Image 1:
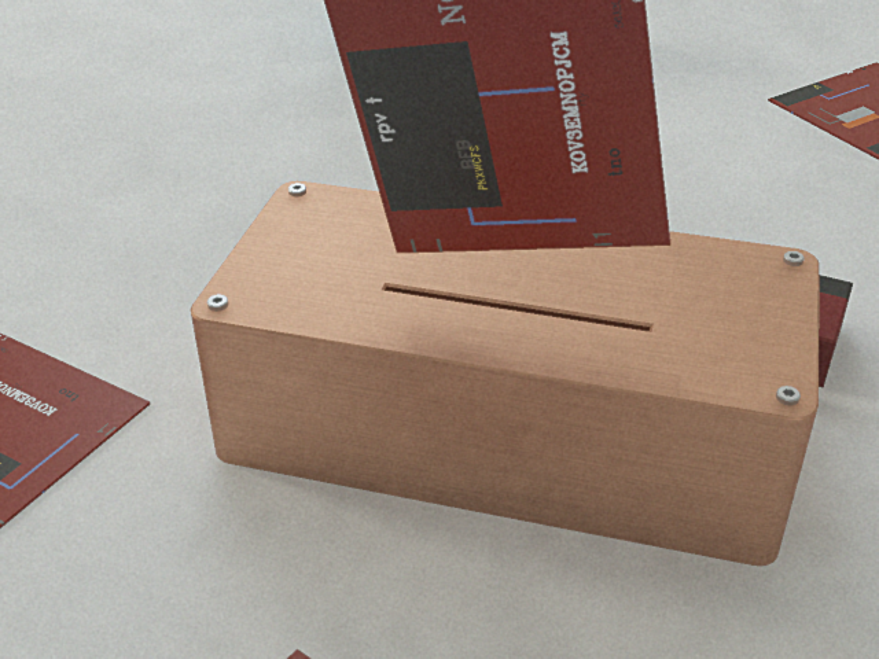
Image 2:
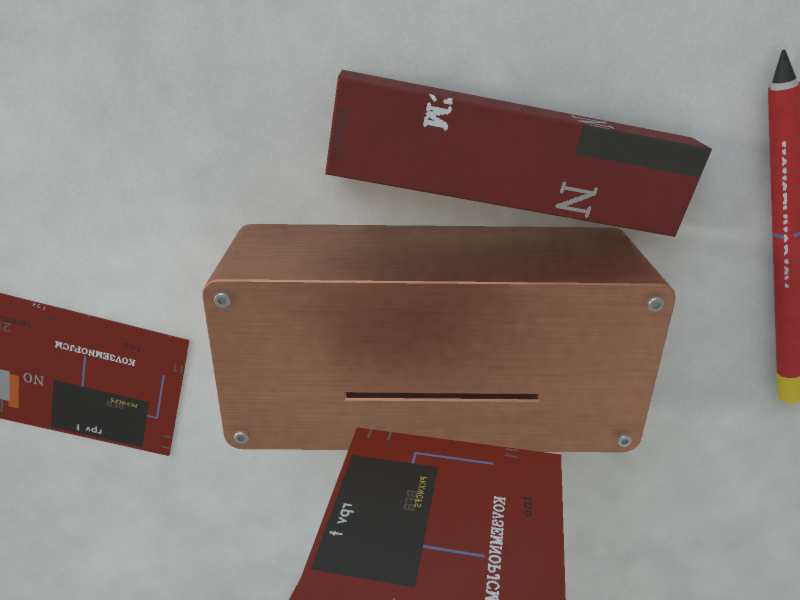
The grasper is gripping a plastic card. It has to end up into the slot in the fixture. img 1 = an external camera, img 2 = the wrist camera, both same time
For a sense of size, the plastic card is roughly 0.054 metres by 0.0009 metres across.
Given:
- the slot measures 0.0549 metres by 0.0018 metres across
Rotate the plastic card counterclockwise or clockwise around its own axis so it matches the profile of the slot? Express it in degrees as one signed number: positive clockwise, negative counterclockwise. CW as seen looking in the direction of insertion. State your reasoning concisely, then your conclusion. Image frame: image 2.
Across its tip, its midline runs from [361, 428] to [555, 454]
Matched to the slot, that would run from [361, 427] to [555, 455]
So it's rolled about 1° counterclockwise
So: 1
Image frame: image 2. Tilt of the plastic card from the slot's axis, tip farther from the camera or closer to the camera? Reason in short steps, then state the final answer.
If it were straight, the plastic card would be seen about 41° from end-on
It's seen about 44° from end-on
Its rear end leans 44 - 41 = 3° farther from the camera, so its tip points closer to the camera
So: closer
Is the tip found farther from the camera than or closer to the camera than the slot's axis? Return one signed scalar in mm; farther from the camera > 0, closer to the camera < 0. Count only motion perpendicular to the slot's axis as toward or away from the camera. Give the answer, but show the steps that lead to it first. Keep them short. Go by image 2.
Image 2: tip at [456, 441], slot at [442, 397]
Image 1: tip at [528, 248], slot at [514, 306]
Let g be the gap along the axis, d the offset away from image 2's camera, and s the offset to the right in image 2
s ≈ 2.4 mm
In image 2 it looks 11.8 mm out along the axis: 0.6 g + 0.8 d - 0.01 s = 11.8
In image 1 it looks 11.2 mm out along the axis: 0.8 g - 0.6 d - 0.03 s = 11.2
Solving: g = 16.1 mm, d = 2.7 mm
So: 2.7
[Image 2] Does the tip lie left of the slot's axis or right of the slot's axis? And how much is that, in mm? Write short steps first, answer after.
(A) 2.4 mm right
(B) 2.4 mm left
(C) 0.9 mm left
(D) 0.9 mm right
Tip at [456, 441], slot at [442, 397]
Gap along the axis ≈ 16.1 mm
Pushed straight in, it lands at [451, 403]
Its miss has a component of 8.4 px right
Scale that way ≈ 3.5 px/mm
Offset = 8.4 / 3.5 = 2.4 mm
So: A
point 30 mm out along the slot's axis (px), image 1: [519, 178]
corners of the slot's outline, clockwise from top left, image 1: [389, 284], [647, 324], [646, 329], [386, 289]
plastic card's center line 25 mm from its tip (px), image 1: [506, 136]
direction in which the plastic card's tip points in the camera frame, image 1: [0.21, 0.76, 0.61]
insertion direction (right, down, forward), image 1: [0.01, 0.79, 0.62]
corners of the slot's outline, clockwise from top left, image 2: [347, 393], [537, 395], [536, 400], [348, 398]
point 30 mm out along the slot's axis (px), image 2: [449, 471]
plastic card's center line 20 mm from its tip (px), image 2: [446, 500]
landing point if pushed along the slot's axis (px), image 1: [525, 315]
